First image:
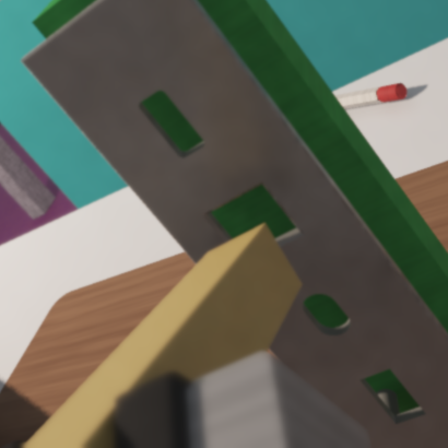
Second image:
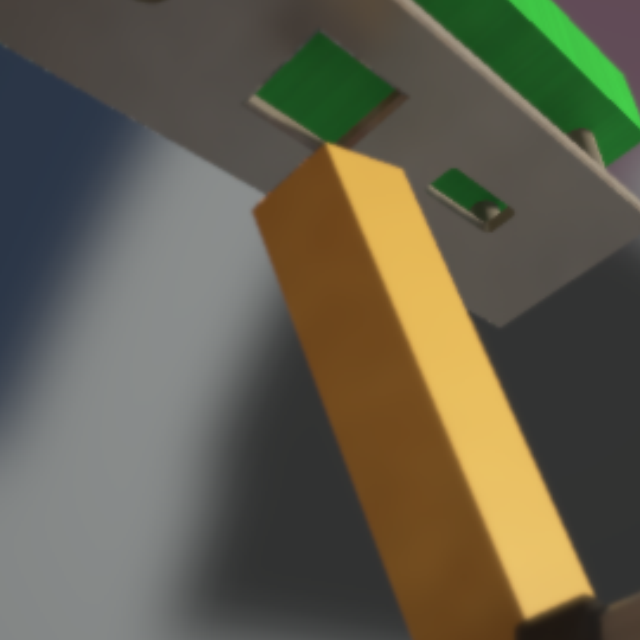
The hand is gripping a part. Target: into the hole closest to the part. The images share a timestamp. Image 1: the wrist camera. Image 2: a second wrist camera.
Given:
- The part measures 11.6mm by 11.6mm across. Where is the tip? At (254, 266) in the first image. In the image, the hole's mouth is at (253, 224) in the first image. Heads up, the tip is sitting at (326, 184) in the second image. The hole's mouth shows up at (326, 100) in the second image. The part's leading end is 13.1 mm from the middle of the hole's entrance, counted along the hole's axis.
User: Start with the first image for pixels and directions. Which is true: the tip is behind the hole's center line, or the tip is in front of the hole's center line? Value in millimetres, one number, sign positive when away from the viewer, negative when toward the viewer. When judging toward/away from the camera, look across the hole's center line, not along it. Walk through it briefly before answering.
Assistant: The first image: tip at (254, 266), hole at (253, 224)
The second image: tip at (326, 184), hole at (326, 100)
Let g be the gap along the axis, d the offset away from the first image's camera, and s the offset to the right in the first image
s ≈ 0.8 mm
In the first image it looks 7.0 mm out along the axis: 0.57 g + 0.82 d = 7.0
In the second image it looks 8.5 mm out along the axis: 0.61 g - 0.78 d + 0.12 s = 8.5
Solving: g = 13.1 mm, d = -0.6 mm
Answer: -0.6
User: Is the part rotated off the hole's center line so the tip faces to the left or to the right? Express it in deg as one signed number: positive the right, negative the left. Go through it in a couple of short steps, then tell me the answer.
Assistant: Tip at (254, 266)
30 mm back along its center line: (198, 343)
If it were straight, that would be at (246, 405)
The difference has a component of 51.6 px to the left
At about 7.68 px/mm, that's 51.6 / 7.68 = 6.7 mm
Its rear end leans asin(6.7 / 30) = 13° that way, so its tip points to the right
Answer: 13
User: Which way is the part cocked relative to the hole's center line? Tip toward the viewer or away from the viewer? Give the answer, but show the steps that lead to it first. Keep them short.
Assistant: Tip at (254, 266)
30 mm back along its center line: (198, 343)
If it were straight, that would be at (246, 405)
The difference has a component of 45.0 px toward the viewer
At about 5.5 px/mm, that's 45.0 / 5.5 = 8.2 mm
Its rear end leans asin(8.2 / 30) = 16° that way, so its tip points away from the viewer
Answer: Away
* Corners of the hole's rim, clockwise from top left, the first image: (206, 215), (262, 185), (299, 233), (244, 261)
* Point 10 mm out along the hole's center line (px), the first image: (250, 257)
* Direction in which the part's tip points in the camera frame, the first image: [0.41, -0.20, 0.89]
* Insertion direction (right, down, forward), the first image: [0.20, -0.48, 0.85]
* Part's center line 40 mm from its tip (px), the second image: (473, 540)
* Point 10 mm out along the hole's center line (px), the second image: (331, 160)
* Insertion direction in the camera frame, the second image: [-0.18, -0.79, 0.58]
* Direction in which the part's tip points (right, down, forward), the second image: [-0.40, -0.86, 0.31]
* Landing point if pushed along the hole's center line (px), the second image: (320, 105)
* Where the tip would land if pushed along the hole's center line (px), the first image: (257, 222)
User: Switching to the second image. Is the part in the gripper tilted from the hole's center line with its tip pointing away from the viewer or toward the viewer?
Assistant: Toward
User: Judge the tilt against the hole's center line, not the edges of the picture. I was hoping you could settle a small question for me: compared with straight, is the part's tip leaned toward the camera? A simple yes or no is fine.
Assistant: Yes
